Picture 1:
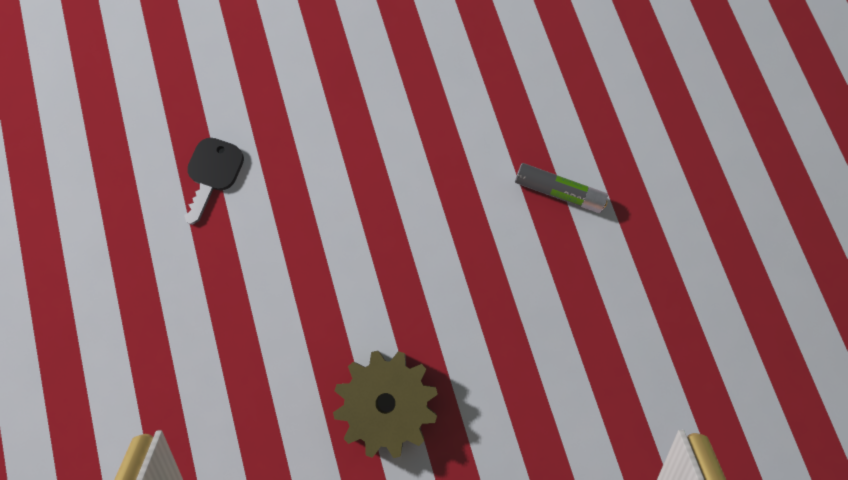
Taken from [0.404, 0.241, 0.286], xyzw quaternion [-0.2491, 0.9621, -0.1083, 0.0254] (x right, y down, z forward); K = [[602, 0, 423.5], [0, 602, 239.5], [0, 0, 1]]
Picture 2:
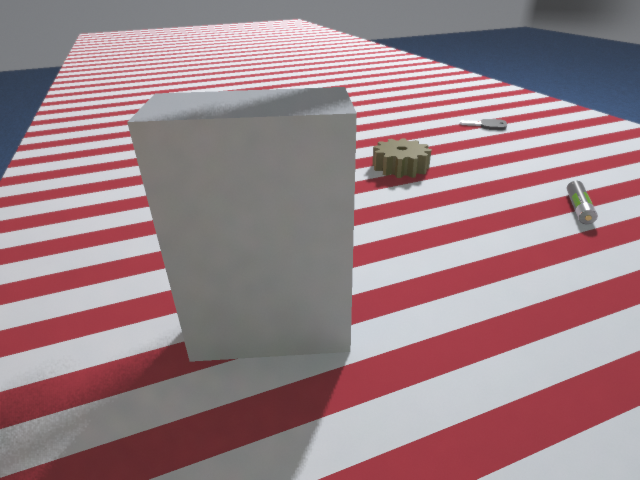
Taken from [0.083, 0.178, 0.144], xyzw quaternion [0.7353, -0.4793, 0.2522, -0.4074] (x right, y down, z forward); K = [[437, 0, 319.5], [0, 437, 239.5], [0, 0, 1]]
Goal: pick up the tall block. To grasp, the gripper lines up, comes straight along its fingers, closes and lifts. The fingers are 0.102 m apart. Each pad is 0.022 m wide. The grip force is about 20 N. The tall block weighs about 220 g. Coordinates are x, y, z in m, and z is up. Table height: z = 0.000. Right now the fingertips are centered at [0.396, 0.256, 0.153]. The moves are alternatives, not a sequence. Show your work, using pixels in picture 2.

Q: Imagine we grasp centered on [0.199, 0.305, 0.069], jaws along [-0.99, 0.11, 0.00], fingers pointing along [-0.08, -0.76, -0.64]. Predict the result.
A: Open fingertips: [27, 247] and [236, 144]
Their height above the table: 0.069 m
Way in: clear.
The fingers overlap it by 0.004 m from their tips.
They meet a corner or a slope.
That's too steep for friction to hold.
Answer: It slips out as the fingers close.

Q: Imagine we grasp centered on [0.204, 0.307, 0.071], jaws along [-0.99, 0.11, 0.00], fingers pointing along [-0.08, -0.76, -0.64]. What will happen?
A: Open fingertips: [35, 235] and [238, 138]
Their height above the table: 0.071 m
Way in: clear.
The fingers overlap it by 0.001 m from their tips.
They only catch its edge, so the first finger pushes it aside.
Answer: A finger catches its edge, and pushes it aside.

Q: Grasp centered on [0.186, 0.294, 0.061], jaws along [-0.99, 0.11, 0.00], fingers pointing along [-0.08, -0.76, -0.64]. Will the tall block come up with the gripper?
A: Open fingertips: [21, 302] and [243, 174]
Their height above the table: 0.061 m
Way in: clear.
The fingers overlap it by 0.020 m from their tips.
They meet a corner or a slope.
That's too steep for friction to hold.
Answer: No

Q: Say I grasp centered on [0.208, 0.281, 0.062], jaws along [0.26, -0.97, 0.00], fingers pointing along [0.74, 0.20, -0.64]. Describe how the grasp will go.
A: Open fingertips: [103, 195] and [344, 211]
Their height above the table: 0.062 m
Way in: a finger hits the tall block at [341, 163].
Answer: A finger hits the tall block on the way in.

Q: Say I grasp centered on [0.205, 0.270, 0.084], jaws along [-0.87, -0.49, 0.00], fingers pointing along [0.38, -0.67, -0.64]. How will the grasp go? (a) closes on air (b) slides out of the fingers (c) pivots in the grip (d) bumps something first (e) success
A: Open fingertips: [240, 116] and [215, 232]
Their height above the table: 0.084 m
Way in: clear.
The fingers overlap it by 0.034 m from their tips.
Width at the pads: 0.033 m
Once gripped, the pads press on it head-on.
Weight: about 220 g
Center of mass: [261, 234]
The pads can hold that.
Answer: e
